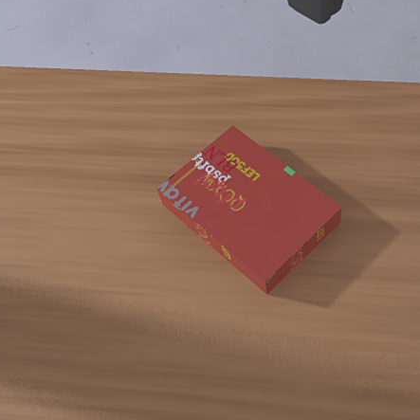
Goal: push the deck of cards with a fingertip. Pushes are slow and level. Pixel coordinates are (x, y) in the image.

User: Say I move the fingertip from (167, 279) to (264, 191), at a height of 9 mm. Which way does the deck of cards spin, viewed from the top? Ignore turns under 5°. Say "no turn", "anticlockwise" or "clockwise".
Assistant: no turn
